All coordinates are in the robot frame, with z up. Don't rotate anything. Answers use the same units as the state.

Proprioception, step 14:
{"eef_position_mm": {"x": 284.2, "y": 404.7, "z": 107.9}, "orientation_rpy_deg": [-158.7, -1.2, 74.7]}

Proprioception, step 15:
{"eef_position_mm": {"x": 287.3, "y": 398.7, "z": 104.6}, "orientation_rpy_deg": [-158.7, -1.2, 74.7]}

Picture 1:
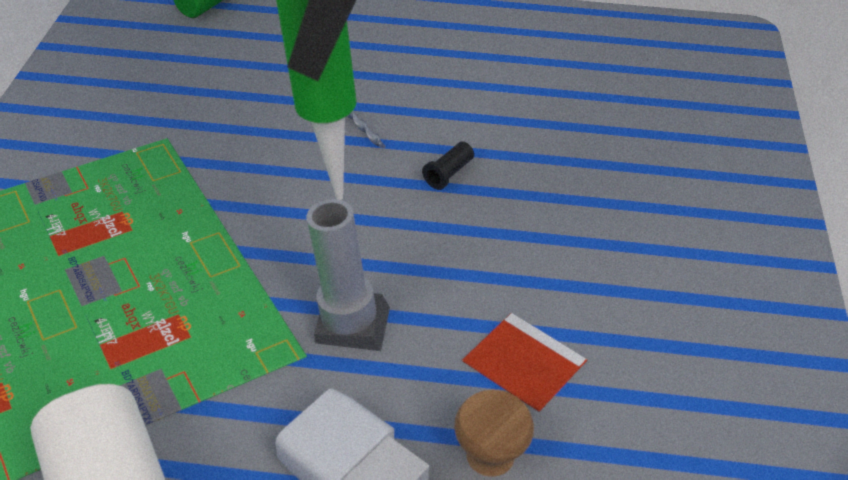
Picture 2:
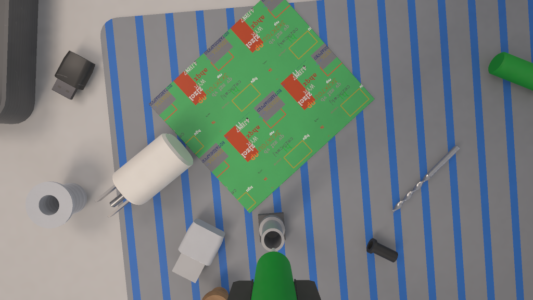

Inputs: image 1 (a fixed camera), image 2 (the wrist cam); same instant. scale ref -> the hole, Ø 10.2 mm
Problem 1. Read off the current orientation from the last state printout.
[-158.7, -1.2, 74.7]
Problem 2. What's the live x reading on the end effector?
287.3
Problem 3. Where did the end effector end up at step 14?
{"x": 284.2, "y": 404.7, "z": 107.9}
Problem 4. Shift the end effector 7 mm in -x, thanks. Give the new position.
{"x": 280.3, "y": 398.7, "z": 104.6}
